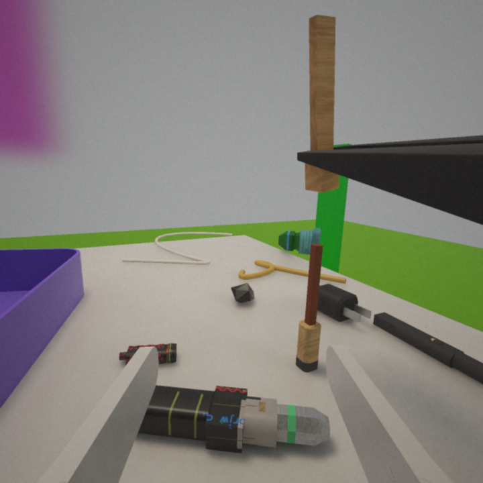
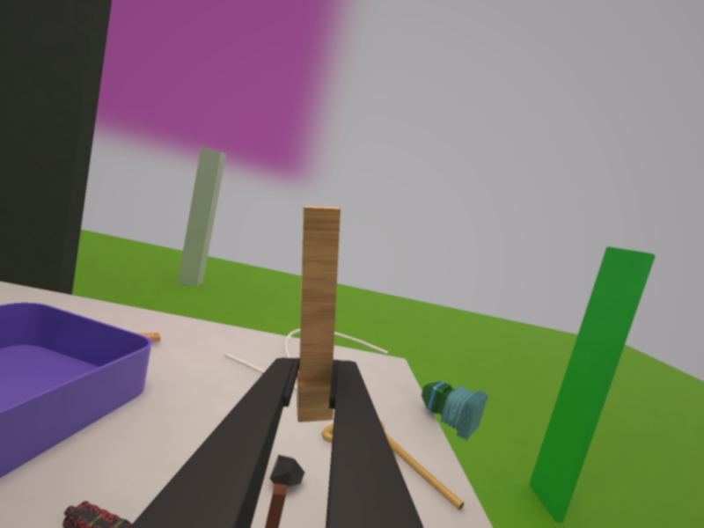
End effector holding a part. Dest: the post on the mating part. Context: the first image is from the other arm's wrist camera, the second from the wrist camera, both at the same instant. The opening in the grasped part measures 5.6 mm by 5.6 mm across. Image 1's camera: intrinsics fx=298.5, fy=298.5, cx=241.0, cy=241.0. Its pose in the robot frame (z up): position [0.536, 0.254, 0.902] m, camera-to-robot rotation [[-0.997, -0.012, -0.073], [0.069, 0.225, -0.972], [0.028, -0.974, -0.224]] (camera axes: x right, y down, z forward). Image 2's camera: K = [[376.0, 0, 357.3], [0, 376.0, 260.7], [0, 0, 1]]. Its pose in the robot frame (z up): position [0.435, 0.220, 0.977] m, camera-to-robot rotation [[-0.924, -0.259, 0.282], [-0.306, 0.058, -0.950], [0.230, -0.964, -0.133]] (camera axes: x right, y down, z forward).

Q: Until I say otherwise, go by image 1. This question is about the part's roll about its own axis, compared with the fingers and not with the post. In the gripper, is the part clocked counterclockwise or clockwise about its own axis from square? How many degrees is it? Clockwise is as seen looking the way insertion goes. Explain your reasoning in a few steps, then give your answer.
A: Across its leading end, its midline runs from (312, 187) to (331, 190)
Square in the fingers, that would run from (314, 187) to (329, 190)
So it's rolled about 10° counterclockwise
Answer: Counterclockwise, 10°
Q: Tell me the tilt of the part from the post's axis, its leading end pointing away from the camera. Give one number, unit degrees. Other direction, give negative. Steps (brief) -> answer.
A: If it were straight, the part would be seen about 88° from end-on
It's seen about 77° from end-on
Its upper end leans 88 - 77 = 11° towards the camera, so its leading end points away from the camera
Answer: 11
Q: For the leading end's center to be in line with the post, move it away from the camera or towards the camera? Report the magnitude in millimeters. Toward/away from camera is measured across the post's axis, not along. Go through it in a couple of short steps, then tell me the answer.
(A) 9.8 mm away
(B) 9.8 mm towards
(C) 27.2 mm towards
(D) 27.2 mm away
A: Image 1: leading end at (321, 189), post at (316, 244)
Image 2: leading end at (314, 410), post at (280, 489)
Let g be the gap along the axis, d the offset away from image 1's camera, and s the offset to the right in image 1
s ≈ 0.0 mm
In image 1 it looks 32.1 mm out along the axis: 0.98 g + 0.22 d = 32.1
In image 2 it looks 6.2 mm across the axis (right is positive): 0.63 d + 0.77 s = 6.2
Solving: g = 30.5 mm, d = 9.8 mm
Answer: B
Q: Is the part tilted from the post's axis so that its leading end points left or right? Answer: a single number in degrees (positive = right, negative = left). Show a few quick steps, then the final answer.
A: Leading end at (321, 189)
50 mm back along its center line: (322, 92)
If it were straight, that would be at (330, 94)
The difference has a component of 7.9 px left
At about 1.98 px/mm, that's 7.9 / 1.98 = 4.0 mm
Its upper end leans asin(4.0 / 50) = 5° that way, so its leading end points right
Answer: 5
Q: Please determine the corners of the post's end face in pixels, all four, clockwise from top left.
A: (310, 244), (317, 243), (323, 245), (316, 246)
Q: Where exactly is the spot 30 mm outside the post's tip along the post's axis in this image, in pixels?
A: (321, 191)
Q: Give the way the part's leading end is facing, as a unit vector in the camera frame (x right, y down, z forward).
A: [0.10, 0.93, 0.37]
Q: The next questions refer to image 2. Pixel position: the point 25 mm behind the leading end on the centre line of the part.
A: (316, 354)
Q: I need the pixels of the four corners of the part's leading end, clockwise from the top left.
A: (296, 401), (329, 399), (333, 420), (297, 423)
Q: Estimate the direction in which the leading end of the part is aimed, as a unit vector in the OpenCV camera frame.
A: [-0.06, 0.97, 0.23]
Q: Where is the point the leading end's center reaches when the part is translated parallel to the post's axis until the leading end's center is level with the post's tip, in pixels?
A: (298, 478)
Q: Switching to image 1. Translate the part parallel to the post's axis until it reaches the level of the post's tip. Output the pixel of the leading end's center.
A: (317, 241)
